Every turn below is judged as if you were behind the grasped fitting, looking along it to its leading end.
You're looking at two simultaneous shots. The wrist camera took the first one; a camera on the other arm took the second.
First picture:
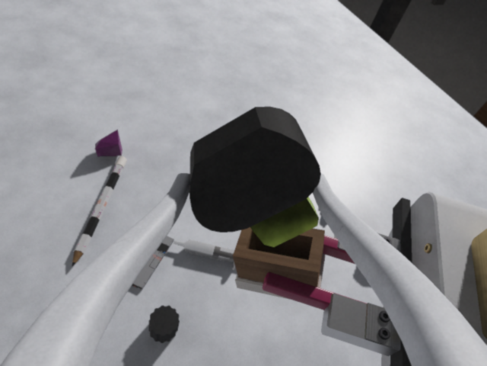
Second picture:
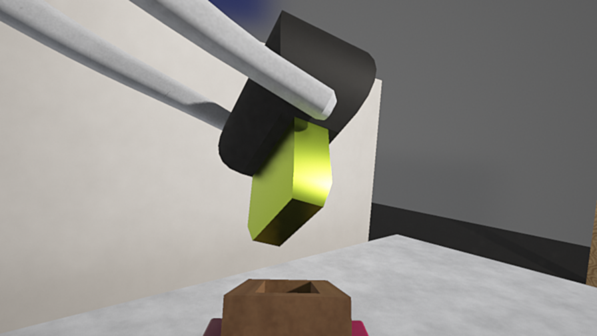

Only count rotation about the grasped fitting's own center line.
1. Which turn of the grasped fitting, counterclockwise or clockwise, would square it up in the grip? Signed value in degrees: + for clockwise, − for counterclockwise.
9

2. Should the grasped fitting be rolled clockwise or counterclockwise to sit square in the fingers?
Clockwise
